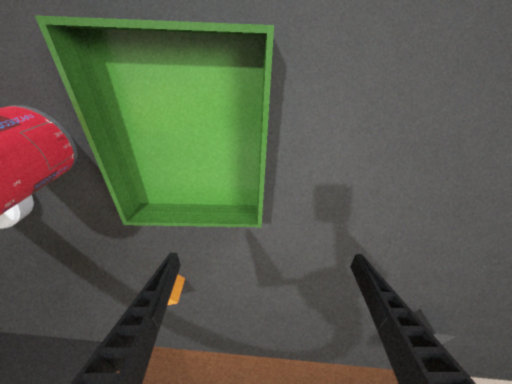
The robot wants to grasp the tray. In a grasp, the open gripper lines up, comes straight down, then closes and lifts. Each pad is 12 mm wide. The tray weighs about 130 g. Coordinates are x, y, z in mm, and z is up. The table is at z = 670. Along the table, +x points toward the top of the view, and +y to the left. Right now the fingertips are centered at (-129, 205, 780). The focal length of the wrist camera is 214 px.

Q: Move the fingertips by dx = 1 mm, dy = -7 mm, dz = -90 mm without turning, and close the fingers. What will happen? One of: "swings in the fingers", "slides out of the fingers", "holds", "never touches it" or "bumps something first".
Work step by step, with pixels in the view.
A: Open fingertips: (213, 181) and (324, 183)
Their height above the table: 20 mm
Way in: clear.
The fingers overlap it by 15 mm from their tips.
Width at the pads: 3 mm
Once gripped, the pads press on it head-on.
Weight: about 130 g
Center of mass: (187, 140), 78 mm horizontally from the middle of where it's gripped
The pads can hold that.
Answer: holds

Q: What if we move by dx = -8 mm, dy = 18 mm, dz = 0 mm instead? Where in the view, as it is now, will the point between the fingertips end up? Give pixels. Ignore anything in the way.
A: (237, 268)

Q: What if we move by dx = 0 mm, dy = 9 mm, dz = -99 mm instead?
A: (252, 178)

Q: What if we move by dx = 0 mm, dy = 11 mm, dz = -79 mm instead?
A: (250, 189)

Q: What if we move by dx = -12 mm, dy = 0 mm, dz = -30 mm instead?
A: (264, 237)
